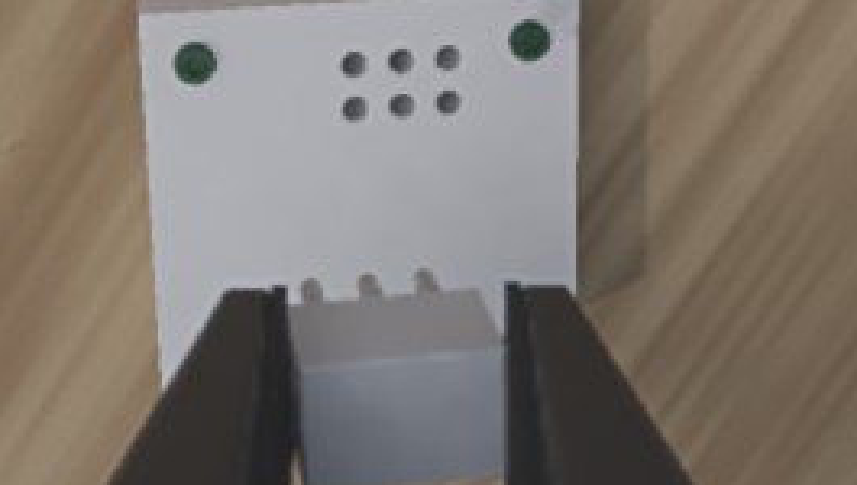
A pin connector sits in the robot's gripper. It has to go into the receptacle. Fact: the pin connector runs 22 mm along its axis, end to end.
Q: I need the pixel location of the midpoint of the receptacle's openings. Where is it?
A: (402, 84)

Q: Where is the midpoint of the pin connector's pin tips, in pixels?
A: (368, 310)

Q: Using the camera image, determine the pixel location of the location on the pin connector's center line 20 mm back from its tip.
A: (402, 414)

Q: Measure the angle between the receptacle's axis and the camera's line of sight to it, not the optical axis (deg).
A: 21.7°

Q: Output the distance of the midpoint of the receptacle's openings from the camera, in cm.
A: 19.6 cm

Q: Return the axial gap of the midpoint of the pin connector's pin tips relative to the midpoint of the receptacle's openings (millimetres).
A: 36.0 mm

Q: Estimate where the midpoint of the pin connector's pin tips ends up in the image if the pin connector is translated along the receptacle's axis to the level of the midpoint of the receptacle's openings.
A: (323, 159)

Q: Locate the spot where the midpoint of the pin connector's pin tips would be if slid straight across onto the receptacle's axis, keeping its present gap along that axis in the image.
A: (464, 220)

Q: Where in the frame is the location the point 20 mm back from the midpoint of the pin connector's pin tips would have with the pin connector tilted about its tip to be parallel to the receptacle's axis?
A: (402, 424)

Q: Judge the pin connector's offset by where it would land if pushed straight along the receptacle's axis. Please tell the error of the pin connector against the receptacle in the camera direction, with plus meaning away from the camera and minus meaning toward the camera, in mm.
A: +4.9 mm

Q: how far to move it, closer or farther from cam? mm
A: closer, 4.9 mm

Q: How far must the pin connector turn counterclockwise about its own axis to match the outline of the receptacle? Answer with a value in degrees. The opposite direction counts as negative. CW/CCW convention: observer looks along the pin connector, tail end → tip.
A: 0.0

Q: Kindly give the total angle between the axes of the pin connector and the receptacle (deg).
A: 2.5°
